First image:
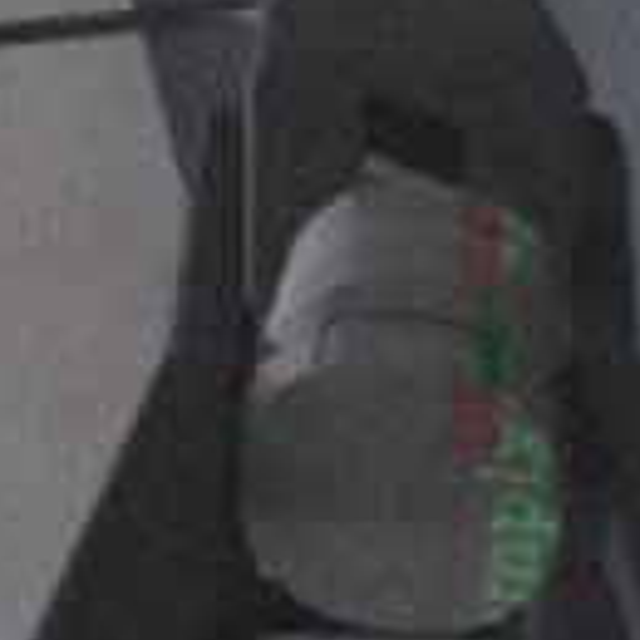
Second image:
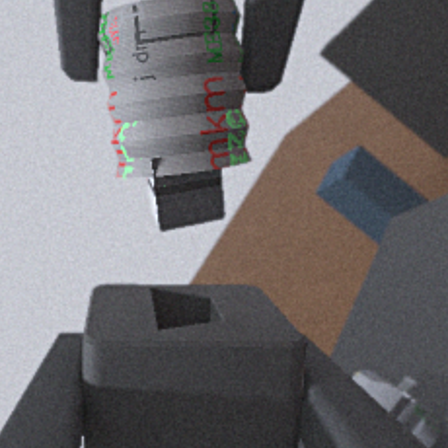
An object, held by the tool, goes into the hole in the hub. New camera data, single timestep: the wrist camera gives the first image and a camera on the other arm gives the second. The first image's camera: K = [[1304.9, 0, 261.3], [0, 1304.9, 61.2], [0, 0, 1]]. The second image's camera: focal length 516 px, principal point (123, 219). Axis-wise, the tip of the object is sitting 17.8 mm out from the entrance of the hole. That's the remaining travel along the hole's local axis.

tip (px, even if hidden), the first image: (425, 263)
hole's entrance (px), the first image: (415, 191)
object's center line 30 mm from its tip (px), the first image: (403, 442)
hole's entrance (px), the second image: (185, 306)
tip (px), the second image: (186, 216)
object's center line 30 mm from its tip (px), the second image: (170, 54)
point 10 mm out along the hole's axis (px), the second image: (187, 256)
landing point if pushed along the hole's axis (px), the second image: (184, 306)
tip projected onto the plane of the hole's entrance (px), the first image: (413, 189)

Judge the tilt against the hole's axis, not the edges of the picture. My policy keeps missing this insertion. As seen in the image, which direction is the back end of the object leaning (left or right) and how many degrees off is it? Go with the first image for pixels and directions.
Left, 7 degrees

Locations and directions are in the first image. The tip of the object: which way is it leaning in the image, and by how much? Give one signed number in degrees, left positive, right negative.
-7°
